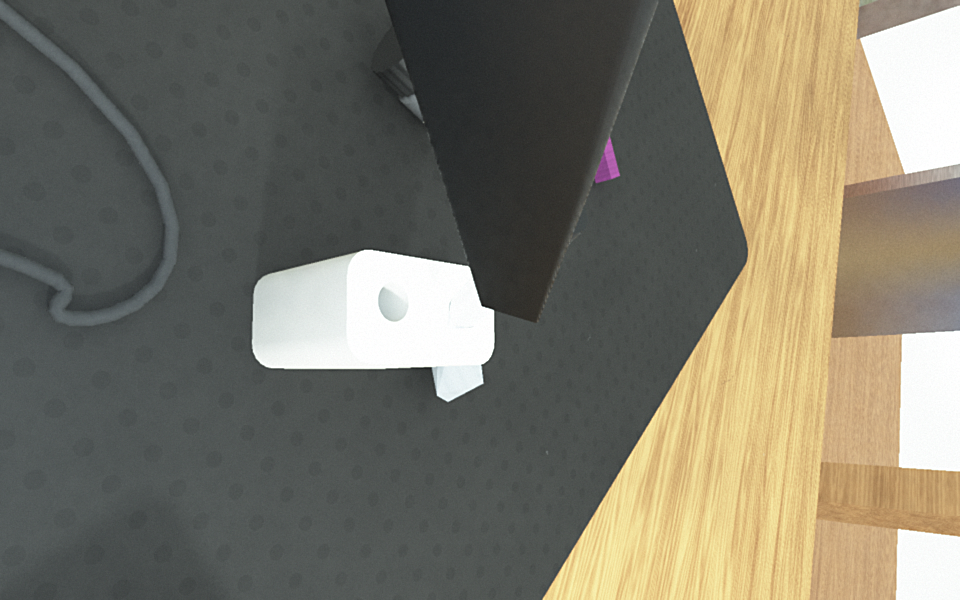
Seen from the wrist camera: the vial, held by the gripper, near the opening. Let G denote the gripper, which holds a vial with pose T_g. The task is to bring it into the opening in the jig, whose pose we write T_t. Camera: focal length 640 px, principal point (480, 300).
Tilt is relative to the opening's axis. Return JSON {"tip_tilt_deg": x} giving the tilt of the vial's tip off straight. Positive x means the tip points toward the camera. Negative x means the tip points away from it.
{"tip_tilt_deg": -13}
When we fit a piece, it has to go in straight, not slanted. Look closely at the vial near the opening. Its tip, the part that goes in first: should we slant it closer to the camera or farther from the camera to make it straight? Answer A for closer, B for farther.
A
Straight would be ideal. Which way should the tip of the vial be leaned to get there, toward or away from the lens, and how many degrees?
Toward the lens, 13°
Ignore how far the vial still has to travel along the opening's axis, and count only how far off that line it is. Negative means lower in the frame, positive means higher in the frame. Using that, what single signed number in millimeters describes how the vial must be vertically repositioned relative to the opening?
+7.7 mm
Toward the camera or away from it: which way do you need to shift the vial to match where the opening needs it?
Toward
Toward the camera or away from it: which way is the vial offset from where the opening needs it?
Away
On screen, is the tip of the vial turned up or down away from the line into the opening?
down
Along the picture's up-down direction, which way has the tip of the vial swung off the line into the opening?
Downward
